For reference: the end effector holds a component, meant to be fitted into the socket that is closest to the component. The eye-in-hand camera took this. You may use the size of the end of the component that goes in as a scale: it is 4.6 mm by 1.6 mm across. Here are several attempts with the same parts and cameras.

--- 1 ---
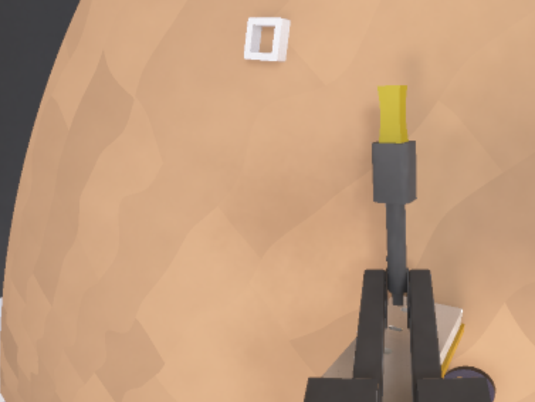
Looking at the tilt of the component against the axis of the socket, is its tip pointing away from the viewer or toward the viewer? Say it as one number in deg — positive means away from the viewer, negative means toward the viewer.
-1.9
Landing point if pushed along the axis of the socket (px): (396, 327)

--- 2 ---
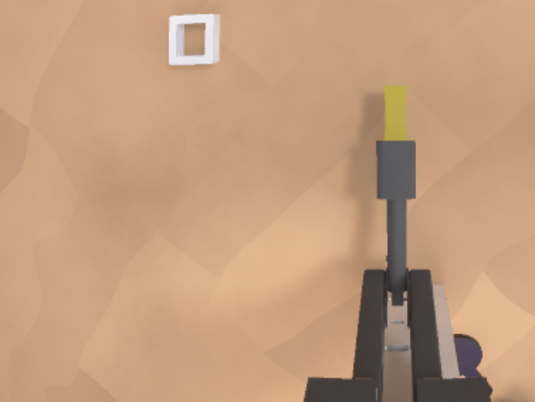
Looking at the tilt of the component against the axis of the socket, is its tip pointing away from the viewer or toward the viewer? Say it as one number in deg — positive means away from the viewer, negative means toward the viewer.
-14.4
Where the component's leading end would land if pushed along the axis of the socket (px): (397, 325)

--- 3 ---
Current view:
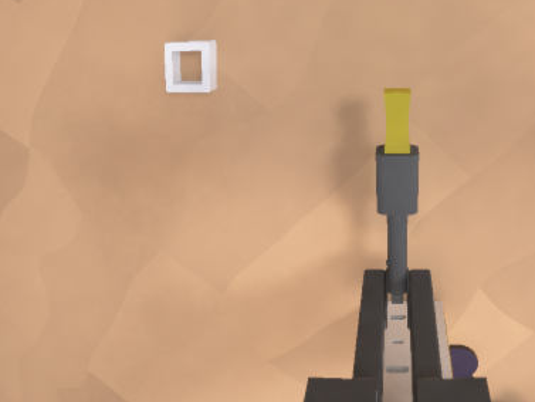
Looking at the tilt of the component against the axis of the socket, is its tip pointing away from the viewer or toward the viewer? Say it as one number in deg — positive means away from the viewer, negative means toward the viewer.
0.0
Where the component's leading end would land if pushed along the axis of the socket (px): (397, 341)

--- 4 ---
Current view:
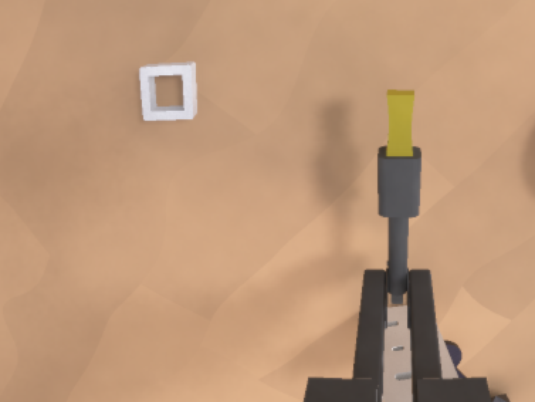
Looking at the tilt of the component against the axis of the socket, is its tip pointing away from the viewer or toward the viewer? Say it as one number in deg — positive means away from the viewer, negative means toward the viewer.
0.0
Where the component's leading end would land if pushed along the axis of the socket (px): (396, 352)

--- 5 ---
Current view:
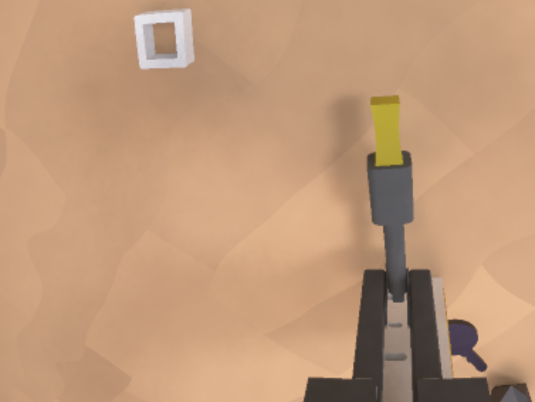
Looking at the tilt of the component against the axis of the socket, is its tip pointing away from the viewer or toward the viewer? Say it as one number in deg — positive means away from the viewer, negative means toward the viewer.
-0.5
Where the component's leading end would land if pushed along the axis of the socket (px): (398, 317)

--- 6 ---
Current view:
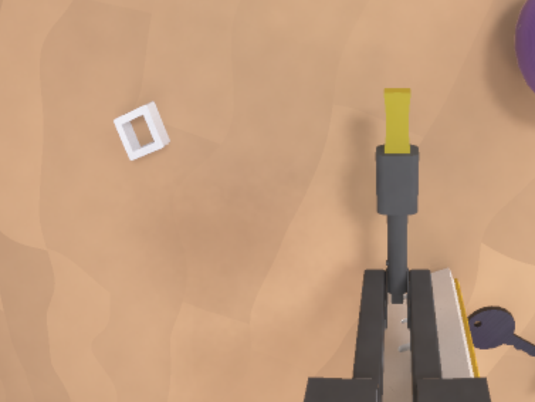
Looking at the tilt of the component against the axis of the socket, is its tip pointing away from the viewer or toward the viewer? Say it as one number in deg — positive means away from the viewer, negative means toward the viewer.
5.8
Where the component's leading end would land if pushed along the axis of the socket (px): (407, 324)
